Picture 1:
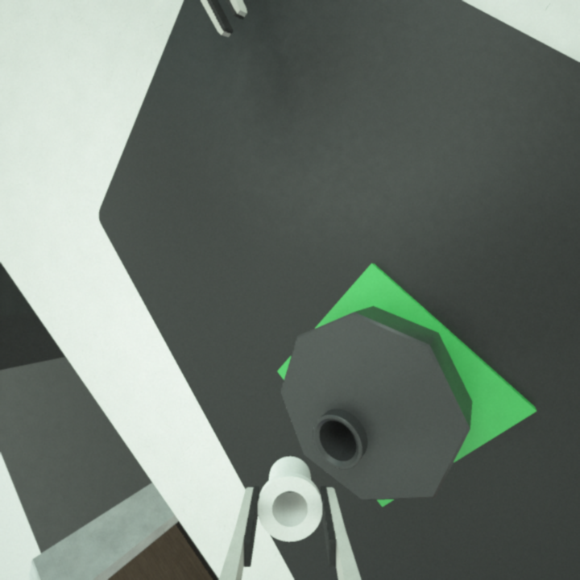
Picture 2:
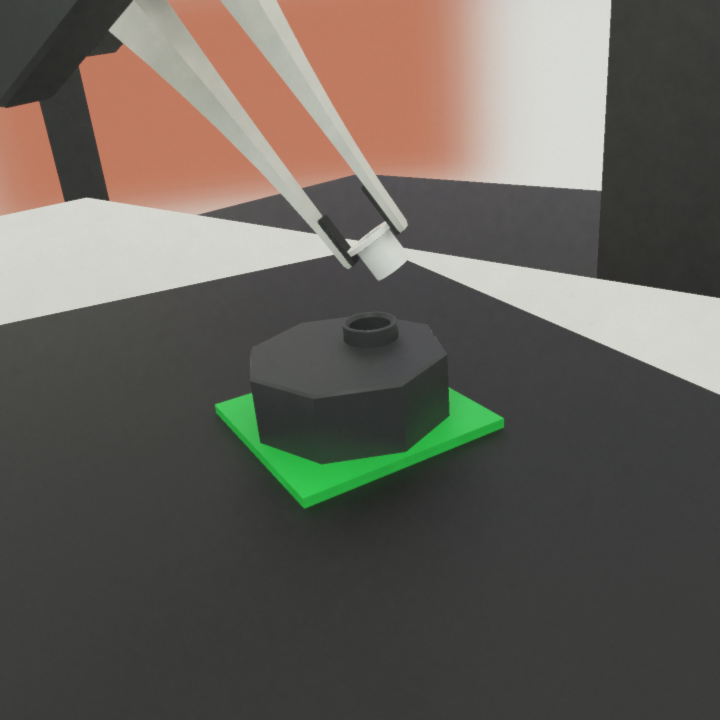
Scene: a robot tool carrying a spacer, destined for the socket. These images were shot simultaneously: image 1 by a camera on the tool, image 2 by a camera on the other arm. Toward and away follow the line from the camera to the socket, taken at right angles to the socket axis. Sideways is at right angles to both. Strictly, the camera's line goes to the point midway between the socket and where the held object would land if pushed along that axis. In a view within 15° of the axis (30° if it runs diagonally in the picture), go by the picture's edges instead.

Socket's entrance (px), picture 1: [335, 442]
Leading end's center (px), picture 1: [290, 477]
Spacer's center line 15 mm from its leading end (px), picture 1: [290, 505]
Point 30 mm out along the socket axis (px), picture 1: [298, 485]
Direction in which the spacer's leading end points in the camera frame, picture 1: [0.00, 0.00, 1.00]
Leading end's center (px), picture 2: [393, 268]
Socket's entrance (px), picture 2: [369, 321]
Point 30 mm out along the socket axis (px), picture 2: [363, 249]
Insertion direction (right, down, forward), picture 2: [0.09, 0.91, 0.40]
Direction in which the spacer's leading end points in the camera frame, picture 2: [0.61, 0.76, 0.21]
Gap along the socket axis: 20.5 mm
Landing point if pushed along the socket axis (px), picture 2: [396, 316]
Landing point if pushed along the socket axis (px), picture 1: [315, 450]
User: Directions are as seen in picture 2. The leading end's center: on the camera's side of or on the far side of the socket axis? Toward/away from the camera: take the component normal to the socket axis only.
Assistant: Far side
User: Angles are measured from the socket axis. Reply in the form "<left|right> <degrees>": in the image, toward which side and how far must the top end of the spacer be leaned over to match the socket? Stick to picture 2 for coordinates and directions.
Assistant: right 33
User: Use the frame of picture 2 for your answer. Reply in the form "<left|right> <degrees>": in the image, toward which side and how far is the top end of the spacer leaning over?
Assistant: left 33
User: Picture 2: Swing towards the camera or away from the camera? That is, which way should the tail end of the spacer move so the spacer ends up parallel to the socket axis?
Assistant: Towards
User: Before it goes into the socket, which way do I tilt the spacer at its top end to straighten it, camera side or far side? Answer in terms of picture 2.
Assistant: Camera side
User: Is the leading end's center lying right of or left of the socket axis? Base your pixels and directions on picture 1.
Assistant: Left
